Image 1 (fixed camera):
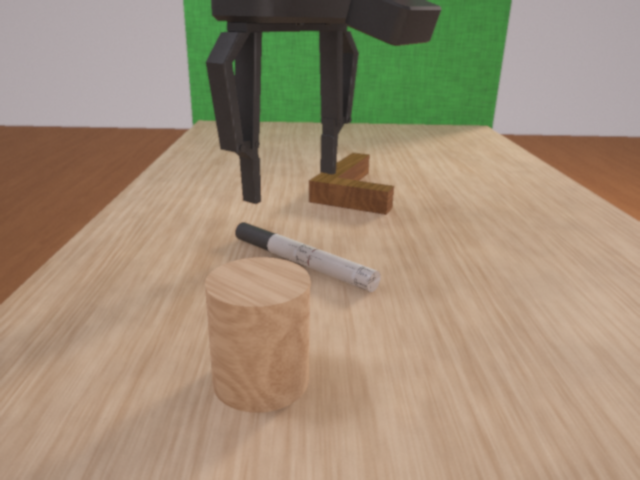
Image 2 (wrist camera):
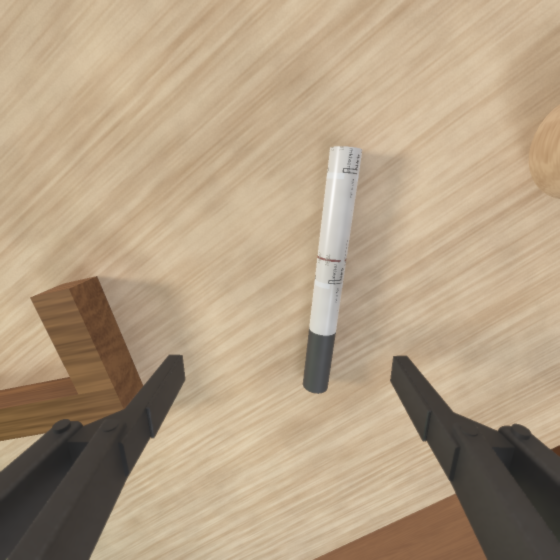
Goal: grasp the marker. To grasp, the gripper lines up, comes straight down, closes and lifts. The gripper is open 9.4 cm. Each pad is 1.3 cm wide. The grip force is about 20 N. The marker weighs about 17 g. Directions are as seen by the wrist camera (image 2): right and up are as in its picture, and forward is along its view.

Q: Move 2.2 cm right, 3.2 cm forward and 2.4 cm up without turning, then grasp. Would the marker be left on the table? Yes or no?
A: Yes

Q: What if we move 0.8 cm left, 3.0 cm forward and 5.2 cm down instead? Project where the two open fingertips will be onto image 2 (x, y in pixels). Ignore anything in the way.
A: (187, 443) and (356, 445)

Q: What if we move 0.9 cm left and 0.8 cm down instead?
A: (165, 384) and (372, 385)

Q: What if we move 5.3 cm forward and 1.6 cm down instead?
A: (211, 367) and (359, 367)

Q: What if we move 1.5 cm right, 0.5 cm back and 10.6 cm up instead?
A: (215, 131) and (431, 128)

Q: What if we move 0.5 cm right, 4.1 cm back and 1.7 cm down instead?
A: (159, 457) and (457, 461)

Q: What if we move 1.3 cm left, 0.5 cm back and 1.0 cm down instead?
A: (151, 393) and (365, 395)
